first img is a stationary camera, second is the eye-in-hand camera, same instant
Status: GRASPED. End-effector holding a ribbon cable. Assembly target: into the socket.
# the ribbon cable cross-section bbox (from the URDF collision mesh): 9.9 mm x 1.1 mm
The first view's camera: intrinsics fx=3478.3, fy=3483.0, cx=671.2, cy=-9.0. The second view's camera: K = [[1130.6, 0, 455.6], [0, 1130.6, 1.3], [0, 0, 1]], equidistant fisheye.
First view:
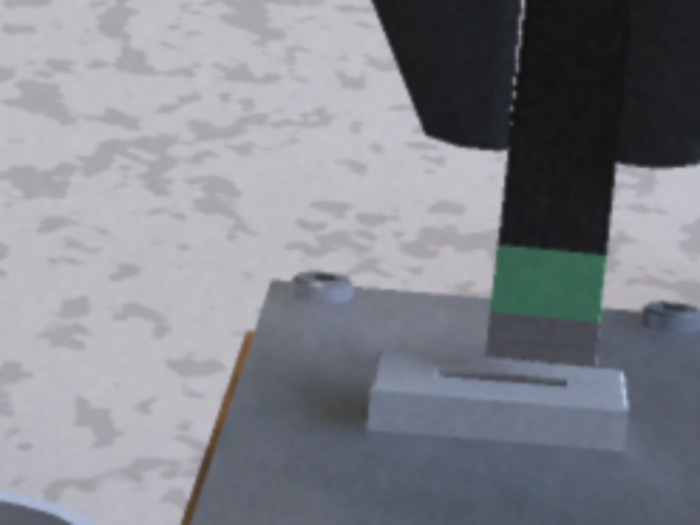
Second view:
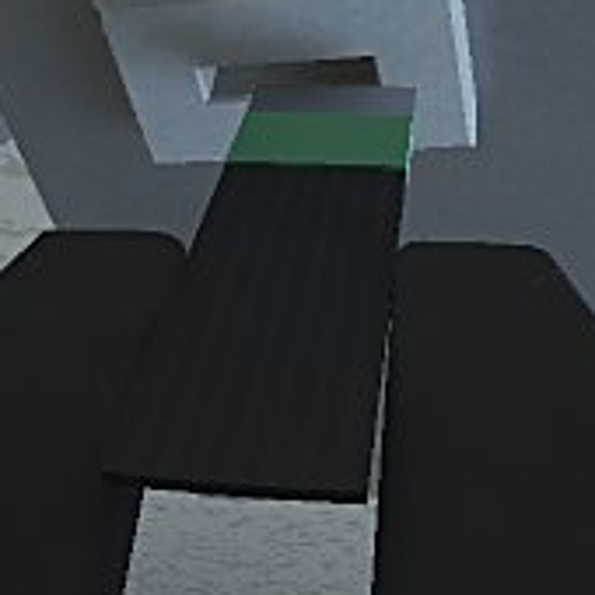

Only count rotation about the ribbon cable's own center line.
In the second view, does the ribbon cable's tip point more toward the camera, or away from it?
Away
